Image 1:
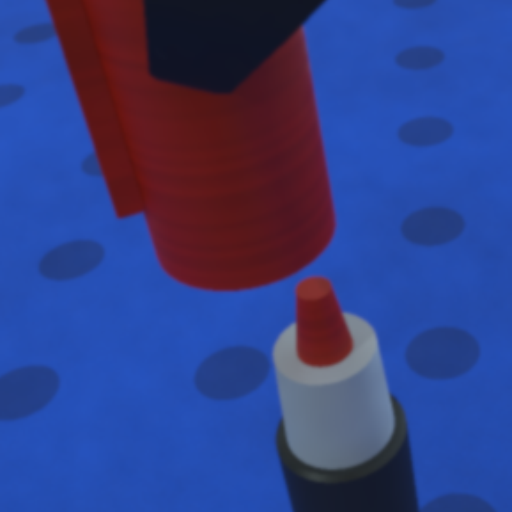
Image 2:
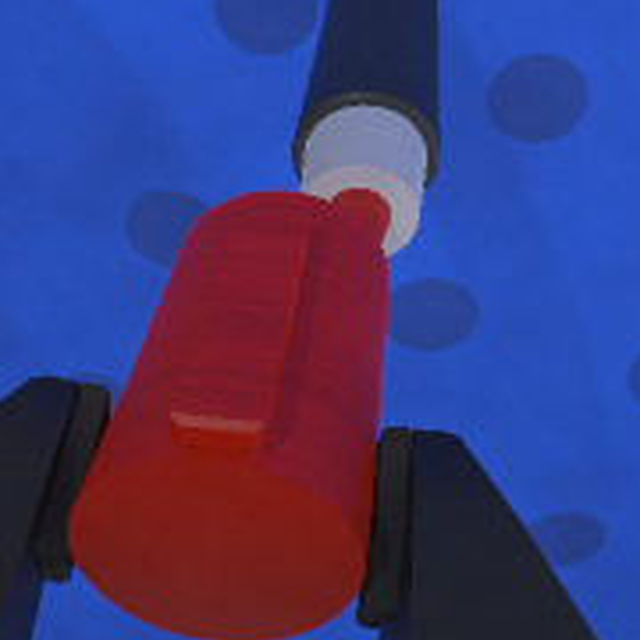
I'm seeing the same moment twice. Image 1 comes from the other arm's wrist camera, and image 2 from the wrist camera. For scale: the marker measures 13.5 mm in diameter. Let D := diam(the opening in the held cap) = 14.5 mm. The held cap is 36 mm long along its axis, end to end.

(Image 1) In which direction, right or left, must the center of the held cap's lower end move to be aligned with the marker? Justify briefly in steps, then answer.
Leading end at [247, 234], marker at [313, 287]
Gap along the axis ≈ 13.2 mm
Pushed straight on, it lands at [270, 333]
Its miss has a component of 51.2 px left
Scale that way ≈ 9.34 px/mm
Offset = 51.2 / 9.34 = 5.5 mm
So: Right

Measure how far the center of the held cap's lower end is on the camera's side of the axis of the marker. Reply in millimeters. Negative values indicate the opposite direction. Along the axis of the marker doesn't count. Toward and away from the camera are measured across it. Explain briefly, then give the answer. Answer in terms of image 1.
Image 1: leading end at [247, 234], marker at [313, 287]
Image 2: leading end at [283, 274], marker at [352, 259]
Let g be the gap along the axis, d the offset away from image 1's camera, and s the offset to the right in image 1
s ≈ -5.5 mm
In image 1 it looks 6.4 mm out along the axis: 0.77 g + 0.63 d + 0.02 s = 6.4
In image 2 it looks -5.5 mm across the axis (right is positive): 1.0 d - 0.06 s = -5.5
Solving: g = 13.2 mm, d = -5.8 mm
So: 5.8
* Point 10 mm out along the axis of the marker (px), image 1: [299, 215]
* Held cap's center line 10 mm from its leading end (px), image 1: [227, 149]
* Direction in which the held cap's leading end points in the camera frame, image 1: [0.07, 0.80, 0.59]
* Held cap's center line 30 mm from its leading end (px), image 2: [228, 501]
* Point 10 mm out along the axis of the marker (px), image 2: [345, 314]
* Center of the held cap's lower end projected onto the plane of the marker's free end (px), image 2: [299, 203]

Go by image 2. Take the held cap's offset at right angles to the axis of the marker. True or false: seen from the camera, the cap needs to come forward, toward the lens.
False

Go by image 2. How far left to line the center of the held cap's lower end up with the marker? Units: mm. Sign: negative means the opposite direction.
-5.8

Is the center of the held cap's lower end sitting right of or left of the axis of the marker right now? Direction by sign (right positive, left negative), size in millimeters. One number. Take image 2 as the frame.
-5.8
